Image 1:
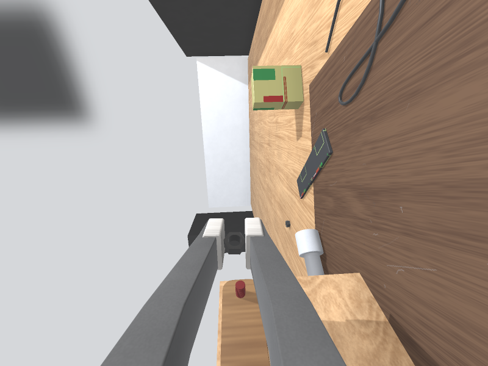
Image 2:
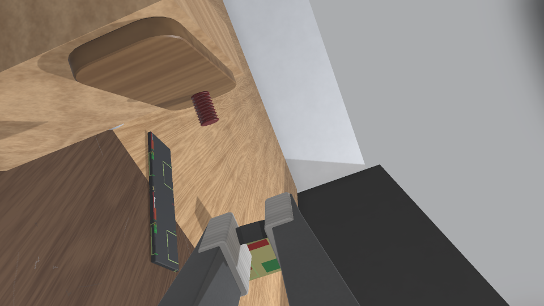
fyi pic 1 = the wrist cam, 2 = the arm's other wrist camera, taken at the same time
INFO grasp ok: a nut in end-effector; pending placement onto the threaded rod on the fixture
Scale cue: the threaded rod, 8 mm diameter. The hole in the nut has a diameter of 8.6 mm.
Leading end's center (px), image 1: (234, 246)
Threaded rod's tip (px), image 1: (240, 284)
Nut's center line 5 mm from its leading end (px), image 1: (234, 241)
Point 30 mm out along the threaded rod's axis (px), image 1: (239, 259)
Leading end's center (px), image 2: (252, 223)
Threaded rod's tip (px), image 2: (209, 123)
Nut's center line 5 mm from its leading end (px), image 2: (255, 235)
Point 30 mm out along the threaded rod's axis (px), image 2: (234, 193)
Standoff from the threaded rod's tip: 43.4 mm
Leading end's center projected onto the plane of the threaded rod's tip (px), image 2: (216, 120)
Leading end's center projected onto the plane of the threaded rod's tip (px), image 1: (236, 284)
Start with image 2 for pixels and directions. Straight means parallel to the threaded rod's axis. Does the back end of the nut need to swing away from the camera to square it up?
Yes
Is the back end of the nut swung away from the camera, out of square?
No
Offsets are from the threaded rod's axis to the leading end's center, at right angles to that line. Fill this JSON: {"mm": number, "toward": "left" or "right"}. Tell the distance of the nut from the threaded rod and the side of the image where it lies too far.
{"mm": 2.8, "toward": "right"}
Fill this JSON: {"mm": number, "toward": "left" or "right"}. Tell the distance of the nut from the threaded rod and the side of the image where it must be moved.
{"mm": 2.8, "toward": "left"}
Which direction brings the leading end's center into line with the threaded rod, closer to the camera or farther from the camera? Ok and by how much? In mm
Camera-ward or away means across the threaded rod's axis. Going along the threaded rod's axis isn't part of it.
0.6 mm farther
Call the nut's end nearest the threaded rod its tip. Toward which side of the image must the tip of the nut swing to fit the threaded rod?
Left
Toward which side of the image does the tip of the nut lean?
Right
